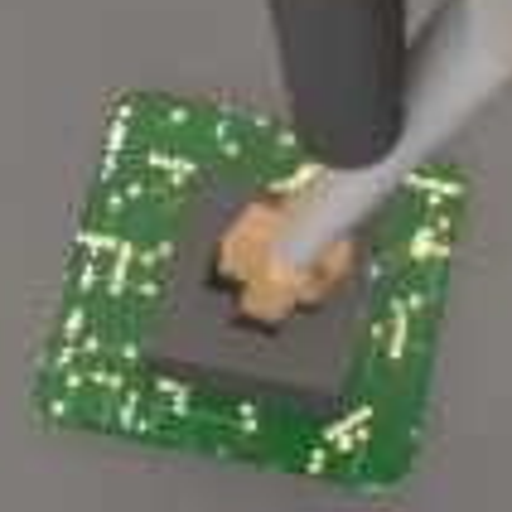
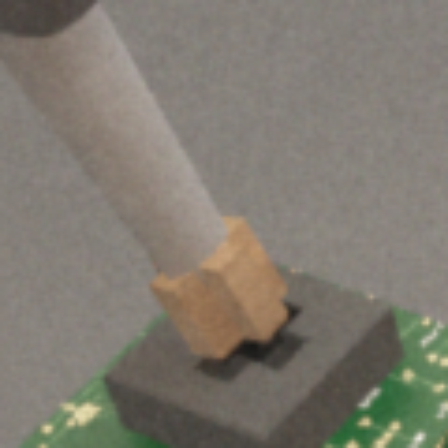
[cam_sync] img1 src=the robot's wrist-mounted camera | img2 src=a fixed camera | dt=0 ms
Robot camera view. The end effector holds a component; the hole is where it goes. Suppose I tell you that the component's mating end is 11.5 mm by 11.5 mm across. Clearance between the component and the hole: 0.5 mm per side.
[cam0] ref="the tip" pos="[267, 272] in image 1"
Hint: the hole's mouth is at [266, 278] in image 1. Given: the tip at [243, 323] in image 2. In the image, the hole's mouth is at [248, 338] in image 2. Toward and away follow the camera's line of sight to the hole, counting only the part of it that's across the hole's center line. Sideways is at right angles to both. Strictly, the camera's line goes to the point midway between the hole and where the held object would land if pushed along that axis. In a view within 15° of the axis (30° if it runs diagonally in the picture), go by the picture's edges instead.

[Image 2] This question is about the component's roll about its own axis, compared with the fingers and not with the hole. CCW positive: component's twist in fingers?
-11°
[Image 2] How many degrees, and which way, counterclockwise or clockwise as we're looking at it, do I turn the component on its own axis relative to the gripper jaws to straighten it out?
11 degrees counterclockwise
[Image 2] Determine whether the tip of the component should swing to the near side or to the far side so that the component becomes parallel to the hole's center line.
far side
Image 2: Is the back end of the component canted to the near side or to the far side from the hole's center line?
far side
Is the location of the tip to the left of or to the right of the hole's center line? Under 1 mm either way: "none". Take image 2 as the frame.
none
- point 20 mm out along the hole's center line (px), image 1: [274, 208]
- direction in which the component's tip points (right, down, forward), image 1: [-0.39, 0.39, 0.83]
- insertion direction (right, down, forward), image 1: [-0.13, 0.41, 0.90]
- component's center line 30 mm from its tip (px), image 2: [104, 113]
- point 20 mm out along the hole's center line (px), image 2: [203, 205]
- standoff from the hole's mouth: 2 mm
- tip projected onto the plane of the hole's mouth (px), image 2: [248, 337]
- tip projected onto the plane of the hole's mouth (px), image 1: [266, 279]
